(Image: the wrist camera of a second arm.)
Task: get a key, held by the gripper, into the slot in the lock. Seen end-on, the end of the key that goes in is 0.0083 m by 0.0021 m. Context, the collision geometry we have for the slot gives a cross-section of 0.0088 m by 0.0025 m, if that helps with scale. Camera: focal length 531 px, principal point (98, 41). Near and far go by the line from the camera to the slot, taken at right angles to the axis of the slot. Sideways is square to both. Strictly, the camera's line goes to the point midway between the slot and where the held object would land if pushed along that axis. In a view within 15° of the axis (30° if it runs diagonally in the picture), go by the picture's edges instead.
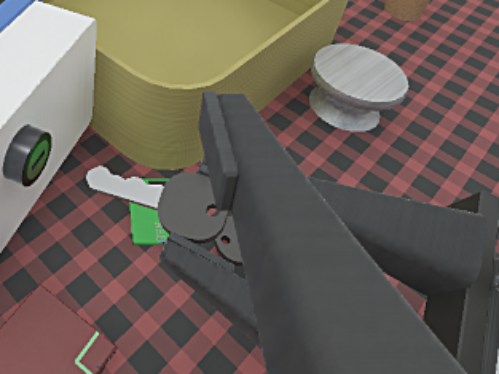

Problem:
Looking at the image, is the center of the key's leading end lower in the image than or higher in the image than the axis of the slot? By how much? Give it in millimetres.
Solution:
1.6 mm higher
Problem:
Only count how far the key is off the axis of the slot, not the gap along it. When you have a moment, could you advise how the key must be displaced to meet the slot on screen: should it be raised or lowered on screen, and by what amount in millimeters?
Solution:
Lowered, 1.6 mm
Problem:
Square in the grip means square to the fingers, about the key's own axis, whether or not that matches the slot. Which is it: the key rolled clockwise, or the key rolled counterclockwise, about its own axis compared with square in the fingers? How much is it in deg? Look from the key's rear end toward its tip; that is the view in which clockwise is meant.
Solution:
Hard to tell from this view: somewhere between 12° clockwise and 17° counterclockwise. I'd look again from closer, or from another side.
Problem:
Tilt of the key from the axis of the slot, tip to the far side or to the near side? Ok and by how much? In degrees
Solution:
7° to the far side
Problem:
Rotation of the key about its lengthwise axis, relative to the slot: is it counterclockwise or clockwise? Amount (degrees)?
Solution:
Unclear from this view: somewhere between 4° counterclockwise and 33° counterclockwise. I'd look again from closer, or from another side.
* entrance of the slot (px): (38, 159)
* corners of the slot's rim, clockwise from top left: (44, 148), (44, 153), (31, 171), (31, 166)
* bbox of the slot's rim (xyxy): [31, 148, 44, 171]
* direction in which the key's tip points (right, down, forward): [-0.90, -0.16, 0.40]
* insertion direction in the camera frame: [-0.90, -0.30, 0.32]
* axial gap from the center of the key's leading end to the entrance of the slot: 19.3 mm
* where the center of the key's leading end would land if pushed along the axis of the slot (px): (38, 154)
